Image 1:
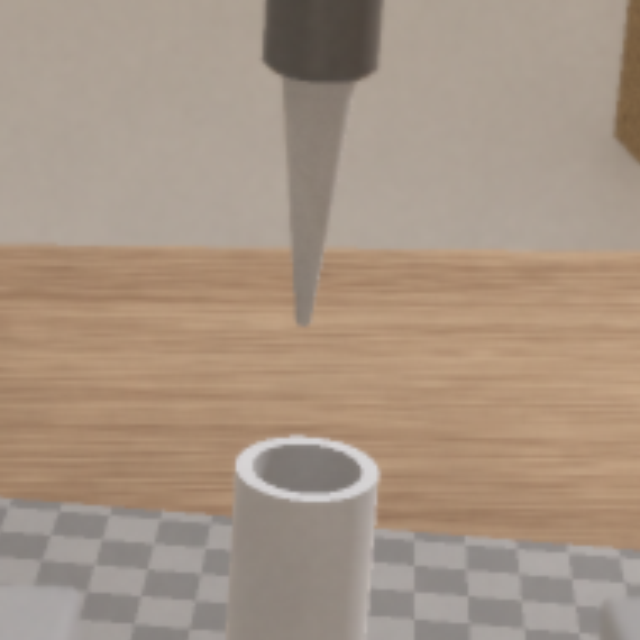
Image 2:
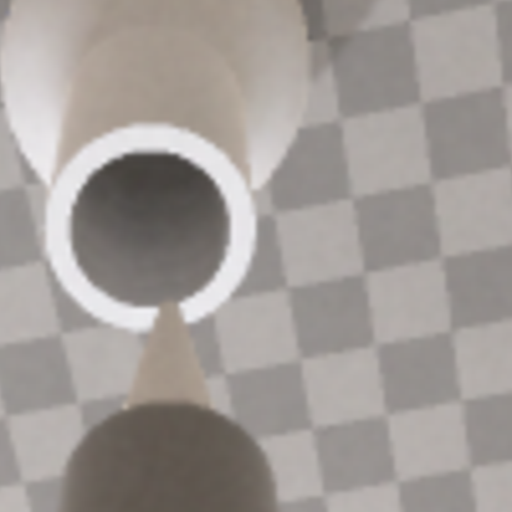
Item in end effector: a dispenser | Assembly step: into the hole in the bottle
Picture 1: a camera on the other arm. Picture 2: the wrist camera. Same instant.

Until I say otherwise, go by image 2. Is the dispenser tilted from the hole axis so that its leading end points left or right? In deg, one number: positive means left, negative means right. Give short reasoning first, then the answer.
Leading end at (169, 311)
30 mm back along its center line: (168, 440)
If it were straight, that would be at (168, 441)
The difference has a component of 0.1 px left
At about 11.81 px/mm, that's 0.1 / 11.81 = 0.0 mm
Its back end leans asin(0.0 / 30) = 0° that way
Final answer: 0
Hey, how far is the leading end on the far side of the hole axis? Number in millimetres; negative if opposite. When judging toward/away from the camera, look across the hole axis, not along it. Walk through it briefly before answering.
Image 2: leading end at (169, 311), hole at (149, 230)
Image 1: leading end at (303, 323), hole at (307, 468)
Let g be the gap along the axis, d the offset away from image 2's camera, and s the offset to the right in image 2
s ≈ 2.1 mm
In image 2 it looks 7.6 mm out along the axis: 0.32 g + 0.95 d - 0.01 s = 7.6
In image 1 it looks 21.9 mm out along the axis: 0.9 g + 0.43 d + 0.1 s = 21.9
Solving: g = 24.2 mm, d = -0.1 mm
Final answer: -0.1
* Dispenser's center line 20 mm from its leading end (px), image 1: (311, 200)
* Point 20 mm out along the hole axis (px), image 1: (315, 350)
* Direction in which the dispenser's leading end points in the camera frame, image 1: [-0.06, 0.96, 0.28]
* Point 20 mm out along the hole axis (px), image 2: (147, 297)
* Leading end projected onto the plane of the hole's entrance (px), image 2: (170, 229)
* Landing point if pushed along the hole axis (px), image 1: (293, 466)
